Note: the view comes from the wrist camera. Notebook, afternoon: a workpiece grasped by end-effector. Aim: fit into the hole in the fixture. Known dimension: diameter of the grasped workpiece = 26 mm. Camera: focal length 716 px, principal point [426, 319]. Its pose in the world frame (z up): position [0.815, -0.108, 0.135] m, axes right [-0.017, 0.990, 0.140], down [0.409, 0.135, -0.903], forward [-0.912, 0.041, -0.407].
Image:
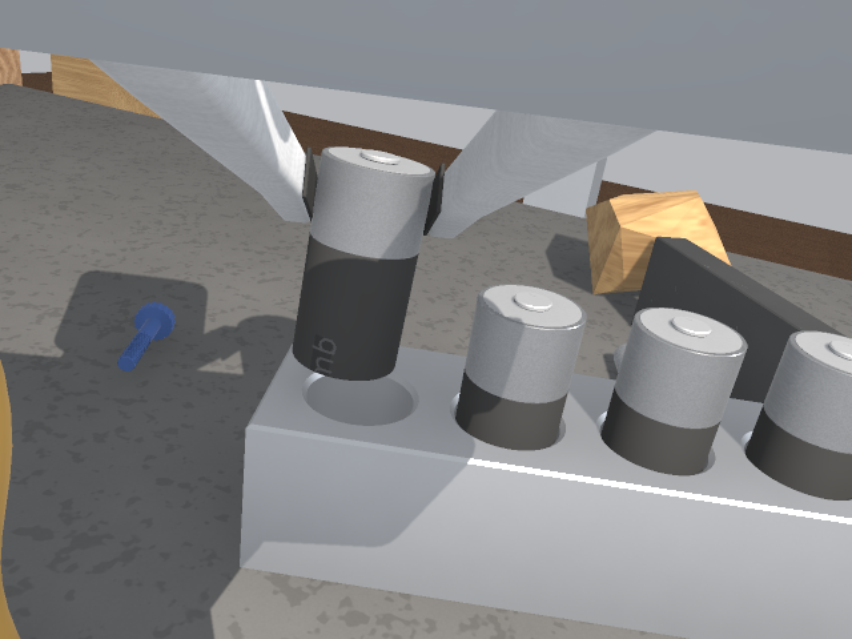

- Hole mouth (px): [361, 393]
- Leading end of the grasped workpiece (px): [344, 357]
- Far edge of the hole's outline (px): [363, 367]
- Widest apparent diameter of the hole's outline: 107 px
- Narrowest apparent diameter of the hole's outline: 55 px
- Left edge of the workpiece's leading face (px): [292, 348]
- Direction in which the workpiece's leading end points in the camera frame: [-0.20, 0.91, 0.35]
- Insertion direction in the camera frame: [-0.14, 0.90, 0.41]
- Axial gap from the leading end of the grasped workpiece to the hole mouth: 8.3 mm
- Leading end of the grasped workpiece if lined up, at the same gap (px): [364, 364]
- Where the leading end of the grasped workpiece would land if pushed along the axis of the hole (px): [341, 386]
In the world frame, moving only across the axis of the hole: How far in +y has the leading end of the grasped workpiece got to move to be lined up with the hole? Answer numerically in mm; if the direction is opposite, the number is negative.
5.4
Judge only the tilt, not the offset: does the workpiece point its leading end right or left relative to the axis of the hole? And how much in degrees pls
Left, 4 degrees
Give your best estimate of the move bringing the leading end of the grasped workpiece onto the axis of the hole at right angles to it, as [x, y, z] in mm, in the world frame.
[2.2, 5.4, 0.0]
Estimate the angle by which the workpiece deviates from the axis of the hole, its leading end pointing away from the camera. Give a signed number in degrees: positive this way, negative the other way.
-3
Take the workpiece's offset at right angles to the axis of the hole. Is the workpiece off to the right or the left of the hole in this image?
The left
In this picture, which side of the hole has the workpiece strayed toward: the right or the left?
It has strayed toward the left.
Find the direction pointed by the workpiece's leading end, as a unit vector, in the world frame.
[0.05, -0.06, -1.00]
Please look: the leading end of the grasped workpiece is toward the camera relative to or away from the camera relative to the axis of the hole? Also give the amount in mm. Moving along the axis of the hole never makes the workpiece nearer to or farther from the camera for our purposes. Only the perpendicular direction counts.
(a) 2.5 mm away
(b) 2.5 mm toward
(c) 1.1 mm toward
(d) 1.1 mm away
a
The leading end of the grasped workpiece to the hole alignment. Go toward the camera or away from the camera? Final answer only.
Toward
